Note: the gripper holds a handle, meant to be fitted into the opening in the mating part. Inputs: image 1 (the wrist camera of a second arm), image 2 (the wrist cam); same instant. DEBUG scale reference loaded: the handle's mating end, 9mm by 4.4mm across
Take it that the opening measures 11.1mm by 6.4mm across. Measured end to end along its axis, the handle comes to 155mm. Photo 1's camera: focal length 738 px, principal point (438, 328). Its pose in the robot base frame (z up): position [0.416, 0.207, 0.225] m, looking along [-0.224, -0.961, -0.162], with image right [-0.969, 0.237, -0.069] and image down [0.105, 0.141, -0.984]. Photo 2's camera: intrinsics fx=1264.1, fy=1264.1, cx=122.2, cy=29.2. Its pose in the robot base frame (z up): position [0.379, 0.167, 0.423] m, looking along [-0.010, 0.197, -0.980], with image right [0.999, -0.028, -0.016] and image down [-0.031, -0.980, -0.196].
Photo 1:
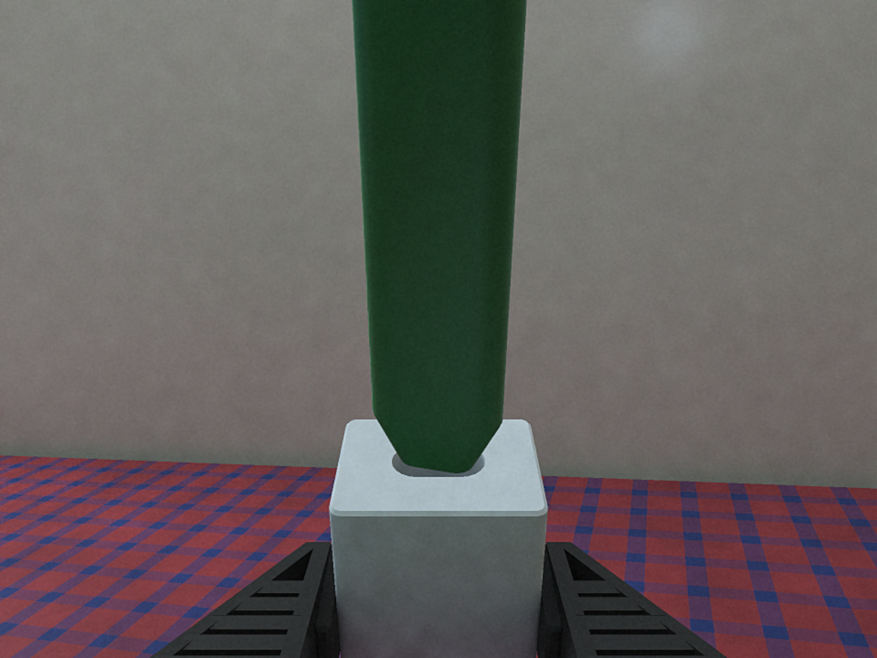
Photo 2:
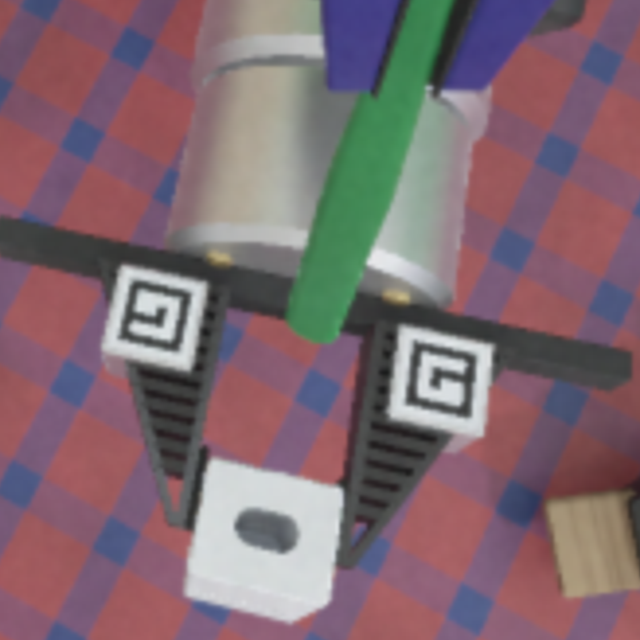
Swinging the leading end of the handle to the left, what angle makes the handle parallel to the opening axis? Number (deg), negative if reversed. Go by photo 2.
-0.9
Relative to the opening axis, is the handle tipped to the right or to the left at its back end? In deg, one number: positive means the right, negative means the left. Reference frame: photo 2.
0.9
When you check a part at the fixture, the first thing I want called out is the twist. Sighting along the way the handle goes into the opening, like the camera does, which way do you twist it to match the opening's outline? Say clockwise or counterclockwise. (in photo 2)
counterclockwise
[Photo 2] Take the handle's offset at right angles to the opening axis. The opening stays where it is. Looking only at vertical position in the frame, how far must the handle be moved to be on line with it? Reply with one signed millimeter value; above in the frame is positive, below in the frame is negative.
-28 mm
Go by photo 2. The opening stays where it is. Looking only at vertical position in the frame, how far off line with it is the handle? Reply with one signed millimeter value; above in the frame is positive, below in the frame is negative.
+28 mm
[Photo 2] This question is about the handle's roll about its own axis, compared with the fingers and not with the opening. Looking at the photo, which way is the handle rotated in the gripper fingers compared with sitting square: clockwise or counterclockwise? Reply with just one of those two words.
clockwise
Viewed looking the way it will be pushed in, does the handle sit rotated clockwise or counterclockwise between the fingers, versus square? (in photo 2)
clockwise
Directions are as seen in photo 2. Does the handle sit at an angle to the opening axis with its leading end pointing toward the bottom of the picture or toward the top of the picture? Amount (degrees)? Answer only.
4.6° down
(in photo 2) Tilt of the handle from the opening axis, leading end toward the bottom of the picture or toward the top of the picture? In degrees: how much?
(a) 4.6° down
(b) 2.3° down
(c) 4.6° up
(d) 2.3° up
a
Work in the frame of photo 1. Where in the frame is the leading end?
(437, 458)
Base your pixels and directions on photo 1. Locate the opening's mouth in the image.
(438, 460)
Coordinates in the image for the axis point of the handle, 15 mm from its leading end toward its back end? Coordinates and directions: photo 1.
(437, 265)
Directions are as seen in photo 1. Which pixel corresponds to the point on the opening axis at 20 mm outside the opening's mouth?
(438, 306)
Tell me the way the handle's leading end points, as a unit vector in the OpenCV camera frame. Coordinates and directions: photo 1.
[0.00, 0.87, 0.50]
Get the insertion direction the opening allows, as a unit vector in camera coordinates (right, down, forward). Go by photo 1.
[0.00, 0.91, 0.42]
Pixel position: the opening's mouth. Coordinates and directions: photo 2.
(267, 530)
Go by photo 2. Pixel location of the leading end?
(308, 332)
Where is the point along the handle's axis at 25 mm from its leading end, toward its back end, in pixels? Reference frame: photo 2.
(327, 277)
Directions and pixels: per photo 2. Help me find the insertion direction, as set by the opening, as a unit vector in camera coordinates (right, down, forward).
[0.02, 0.46, 0.89]
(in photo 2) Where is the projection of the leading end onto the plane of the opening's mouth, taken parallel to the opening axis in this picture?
(296, 361)
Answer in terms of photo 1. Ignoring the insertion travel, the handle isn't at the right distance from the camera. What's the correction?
Move it farther from the camera.
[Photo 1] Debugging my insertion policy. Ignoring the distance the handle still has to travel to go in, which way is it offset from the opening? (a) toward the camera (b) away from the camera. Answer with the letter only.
a
